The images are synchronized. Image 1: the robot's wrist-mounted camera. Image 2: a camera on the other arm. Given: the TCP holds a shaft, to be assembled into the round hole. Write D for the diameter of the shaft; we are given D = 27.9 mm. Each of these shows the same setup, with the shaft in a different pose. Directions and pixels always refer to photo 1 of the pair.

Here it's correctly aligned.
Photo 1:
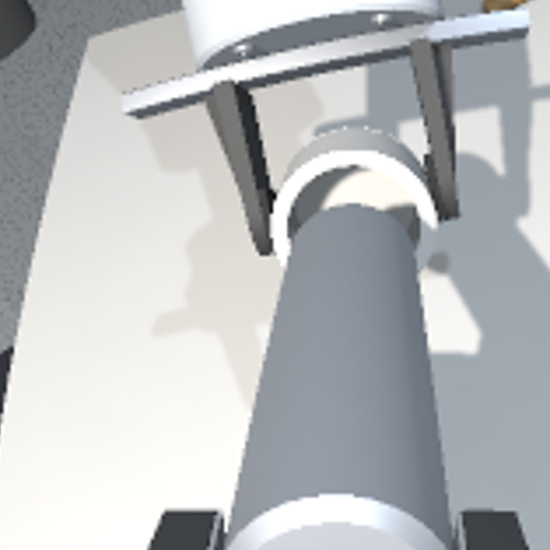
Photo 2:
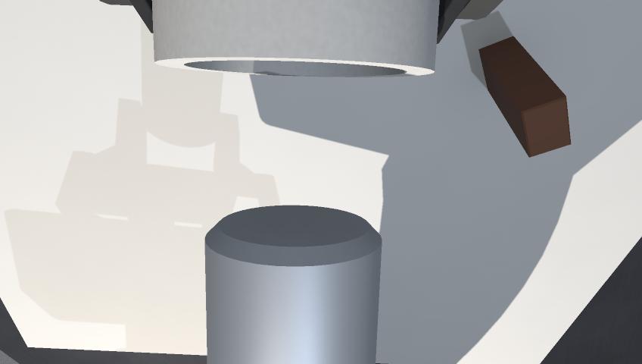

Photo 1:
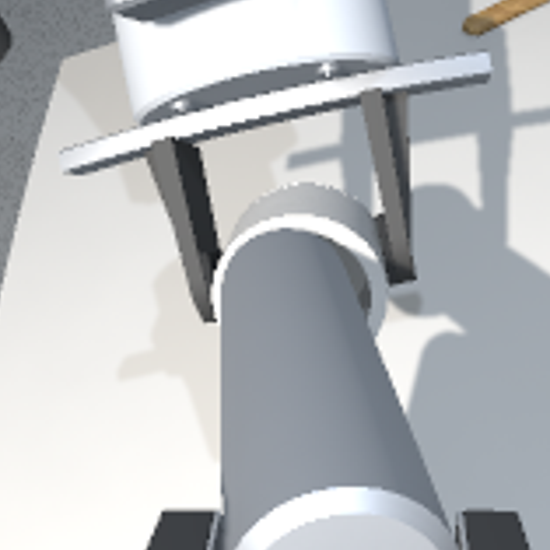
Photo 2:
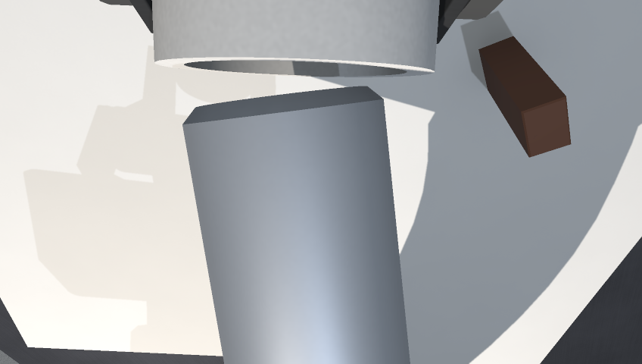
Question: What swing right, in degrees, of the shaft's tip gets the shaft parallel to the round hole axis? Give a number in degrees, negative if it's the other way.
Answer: 7.3
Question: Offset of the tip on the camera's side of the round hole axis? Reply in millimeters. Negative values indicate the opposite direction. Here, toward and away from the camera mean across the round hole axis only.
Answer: 4
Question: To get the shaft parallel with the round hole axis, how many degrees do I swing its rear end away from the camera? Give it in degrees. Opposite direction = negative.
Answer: 4.7
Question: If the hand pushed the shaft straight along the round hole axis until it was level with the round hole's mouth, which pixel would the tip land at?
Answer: (285, 279)
